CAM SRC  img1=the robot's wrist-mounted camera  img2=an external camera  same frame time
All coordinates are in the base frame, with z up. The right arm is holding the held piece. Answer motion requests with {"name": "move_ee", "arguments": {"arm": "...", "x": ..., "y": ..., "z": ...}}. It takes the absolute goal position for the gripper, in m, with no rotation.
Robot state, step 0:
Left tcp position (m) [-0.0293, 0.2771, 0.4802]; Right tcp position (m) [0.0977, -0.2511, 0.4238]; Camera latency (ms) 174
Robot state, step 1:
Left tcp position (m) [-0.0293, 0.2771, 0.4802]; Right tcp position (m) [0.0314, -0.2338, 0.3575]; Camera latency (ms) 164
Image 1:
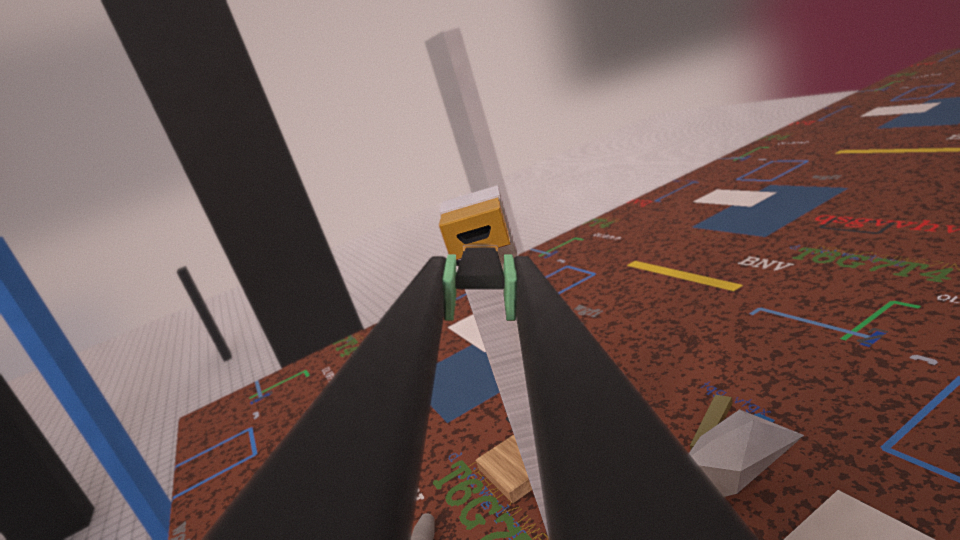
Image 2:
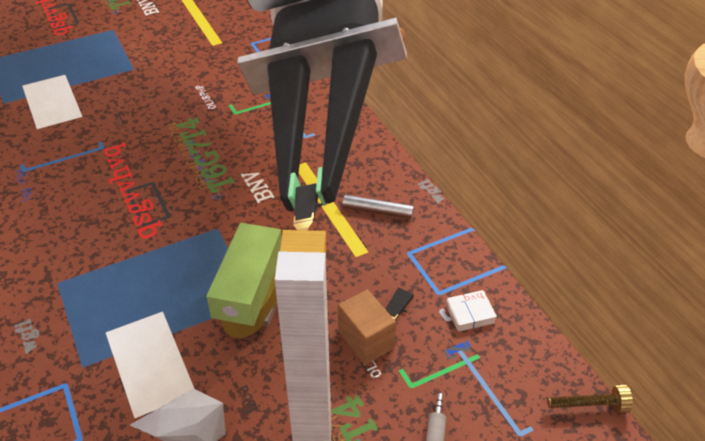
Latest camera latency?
164 ms
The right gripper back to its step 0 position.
{"name": "move_ee", "arguments": {"arm": "right", "x": 0.0977, "y": -0.2511, "z": 0.4238}}
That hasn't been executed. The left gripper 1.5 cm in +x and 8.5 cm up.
{"name": "move_ee", "arguments": {"arm": "left", "x": -0.0143, "y": 0.2771, "z": 0.5652}}
